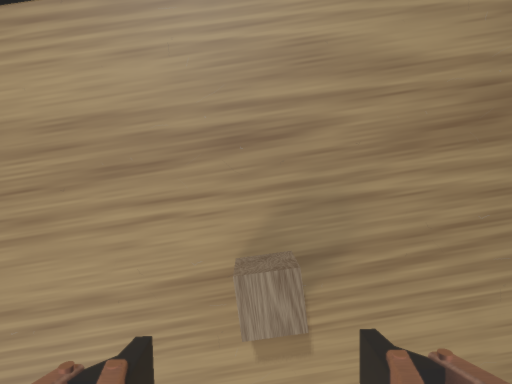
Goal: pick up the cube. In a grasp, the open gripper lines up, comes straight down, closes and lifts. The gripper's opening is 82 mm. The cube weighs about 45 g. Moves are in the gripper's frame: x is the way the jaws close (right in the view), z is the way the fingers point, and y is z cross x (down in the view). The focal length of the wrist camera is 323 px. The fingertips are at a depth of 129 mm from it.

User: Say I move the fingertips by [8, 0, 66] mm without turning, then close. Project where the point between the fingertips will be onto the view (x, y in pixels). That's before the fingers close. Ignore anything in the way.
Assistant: [266, 295]

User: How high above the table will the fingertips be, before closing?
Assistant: 48 mm

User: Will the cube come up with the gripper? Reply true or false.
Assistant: false

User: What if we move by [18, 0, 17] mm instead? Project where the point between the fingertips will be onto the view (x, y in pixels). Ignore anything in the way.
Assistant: [296, 337]

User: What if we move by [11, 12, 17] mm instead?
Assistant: [280, 363]
